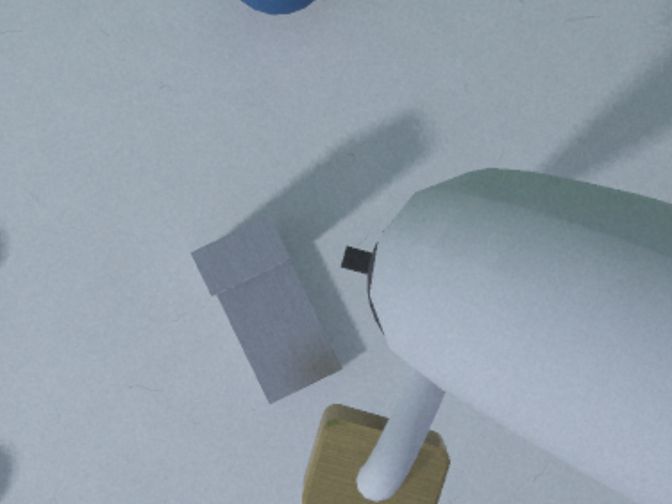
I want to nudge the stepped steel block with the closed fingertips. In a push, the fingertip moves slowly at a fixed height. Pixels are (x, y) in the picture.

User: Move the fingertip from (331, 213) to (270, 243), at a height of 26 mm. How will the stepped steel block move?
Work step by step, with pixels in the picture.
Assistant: In the picture, it goes mostly left.
The center of mass is at (254, 281).
The push's line passes above the center of mass.
Pushing left, above the center of mass, turns it counterclockwise.
Answer: It slides, and turns counterclockwise by about 15° (seen from above).
